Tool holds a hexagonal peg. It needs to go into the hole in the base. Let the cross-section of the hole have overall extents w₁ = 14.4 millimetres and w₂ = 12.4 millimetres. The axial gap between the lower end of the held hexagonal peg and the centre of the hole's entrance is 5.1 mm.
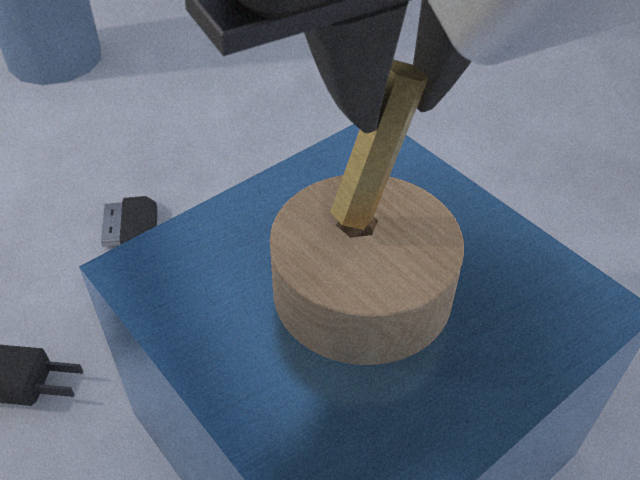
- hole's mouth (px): (357, 222)
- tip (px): (350, 216)
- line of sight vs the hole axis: 44°
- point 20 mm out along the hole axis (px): (360, 177)
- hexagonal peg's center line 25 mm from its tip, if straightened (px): (354, 157)
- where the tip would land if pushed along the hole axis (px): (350, 227)

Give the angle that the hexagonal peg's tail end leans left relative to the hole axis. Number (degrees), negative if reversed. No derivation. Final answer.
-15

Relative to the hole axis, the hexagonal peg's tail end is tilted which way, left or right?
right

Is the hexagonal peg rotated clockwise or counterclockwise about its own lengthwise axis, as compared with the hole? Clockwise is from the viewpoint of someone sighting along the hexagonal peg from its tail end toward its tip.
clockwise

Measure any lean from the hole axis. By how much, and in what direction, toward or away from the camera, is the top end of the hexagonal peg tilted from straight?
14° away from the camera

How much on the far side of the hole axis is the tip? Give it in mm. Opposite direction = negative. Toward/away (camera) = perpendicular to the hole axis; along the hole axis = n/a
-2

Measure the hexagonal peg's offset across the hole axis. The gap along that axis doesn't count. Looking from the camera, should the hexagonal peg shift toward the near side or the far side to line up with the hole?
Far side
